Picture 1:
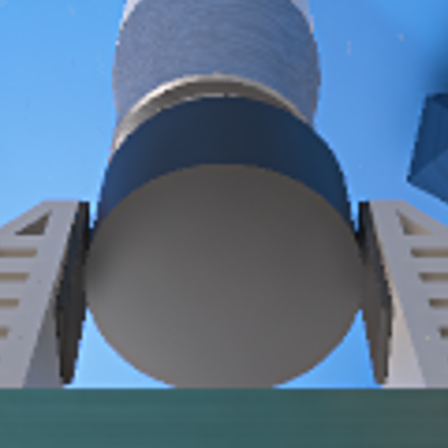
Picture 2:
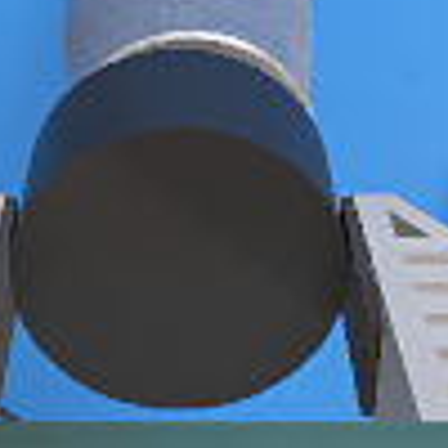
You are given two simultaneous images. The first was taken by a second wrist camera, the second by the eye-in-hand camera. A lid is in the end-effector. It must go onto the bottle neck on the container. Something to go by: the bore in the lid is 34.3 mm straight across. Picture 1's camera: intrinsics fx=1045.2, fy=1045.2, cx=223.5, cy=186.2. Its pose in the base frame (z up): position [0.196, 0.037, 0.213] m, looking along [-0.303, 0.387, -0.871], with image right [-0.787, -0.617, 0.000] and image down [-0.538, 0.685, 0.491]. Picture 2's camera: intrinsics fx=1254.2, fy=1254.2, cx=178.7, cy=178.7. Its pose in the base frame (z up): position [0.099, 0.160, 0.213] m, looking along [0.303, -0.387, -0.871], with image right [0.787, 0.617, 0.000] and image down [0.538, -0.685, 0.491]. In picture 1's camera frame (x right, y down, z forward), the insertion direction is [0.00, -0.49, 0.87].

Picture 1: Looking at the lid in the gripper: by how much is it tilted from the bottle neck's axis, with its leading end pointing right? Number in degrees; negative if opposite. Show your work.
Leading end at (224, 208)
20 mm back along its center line: (224, 284)
If it were straight, that would be at (224, 284)
The difference has a component of 0.0 px left
At about 7.51 px/mm, that's 0.0 / 7.51 = 0.0 mm
Its rear end leans asin(0.0 / 20) = 0° that way
Final answer: 0

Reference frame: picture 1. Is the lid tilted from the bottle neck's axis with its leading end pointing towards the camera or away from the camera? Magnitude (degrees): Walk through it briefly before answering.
If it were straight, the lid would be seen about 31° from end-on
It's seen about 31° from end-on
Its rear end leans 31 - 31 = 0°
Final answer: 0 degrees

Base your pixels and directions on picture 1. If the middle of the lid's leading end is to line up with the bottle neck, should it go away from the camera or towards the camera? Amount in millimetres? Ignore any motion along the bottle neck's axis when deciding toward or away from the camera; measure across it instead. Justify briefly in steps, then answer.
Picture 1: leading end at (224, 208), bottle neck at (214, 173)
Picture 2: leading end at (179, 185), bottle neck at (190, 152)
Let g be the gap along the axis, d the offset away from picture 1's camera, and s the offset to the right in picture 1
s ≈ 1.5 mm
In picture 1 it looks 5.2 mm out along the axis: 0.48 g + 0.88 d - 0.01 s = 5.2
In picture 2 it looks 4.1 mm out along the axis: 0.47 g - 0.88 d - 0.02 s = 4.1
Solving: g = 9.8 mm, d = 0.6 mm
Final answer: towards, 0.6 mm

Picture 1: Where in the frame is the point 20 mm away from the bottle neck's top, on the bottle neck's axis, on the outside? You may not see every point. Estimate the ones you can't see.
(213, 241)

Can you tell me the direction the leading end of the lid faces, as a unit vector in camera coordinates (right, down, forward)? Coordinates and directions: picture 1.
[0.00, -0.49, 0.87]

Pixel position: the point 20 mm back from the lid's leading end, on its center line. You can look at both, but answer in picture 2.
(179, 276)

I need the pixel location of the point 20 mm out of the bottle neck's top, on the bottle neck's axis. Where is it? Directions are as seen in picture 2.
(191, 233)

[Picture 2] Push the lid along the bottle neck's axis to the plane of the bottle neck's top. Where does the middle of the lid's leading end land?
(179, 148)

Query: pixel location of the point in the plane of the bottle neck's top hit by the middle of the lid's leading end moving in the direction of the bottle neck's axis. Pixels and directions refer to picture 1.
(224, 176)

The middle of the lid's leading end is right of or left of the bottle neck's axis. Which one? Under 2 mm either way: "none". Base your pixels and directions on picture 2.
none

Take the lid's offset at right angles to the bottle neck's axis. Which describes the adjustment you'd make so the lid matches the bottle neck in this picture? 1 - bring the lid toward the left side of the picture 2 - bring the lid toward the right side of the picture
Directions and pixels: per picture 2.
2
